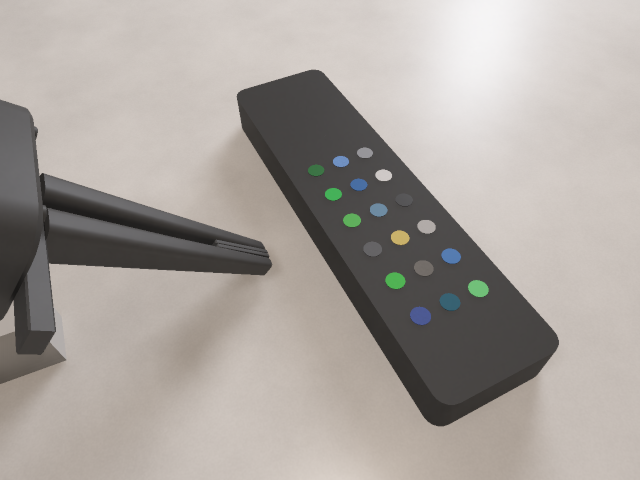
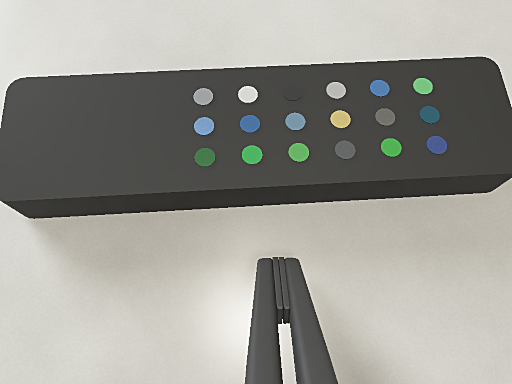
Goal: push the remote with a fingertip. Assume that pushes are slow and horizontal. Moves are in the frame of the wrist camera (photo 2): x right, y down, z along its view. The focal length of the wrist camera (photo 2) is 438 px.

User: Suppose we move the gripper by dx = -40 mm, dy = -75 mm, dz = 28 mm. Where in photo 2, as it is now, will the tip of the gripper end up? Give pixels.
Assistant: (175, 68)

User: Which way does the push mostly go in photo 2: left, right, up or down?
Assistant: up

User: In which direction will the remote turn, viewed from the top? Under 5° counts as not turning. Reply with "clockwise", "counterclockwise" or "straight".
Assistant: clockwise
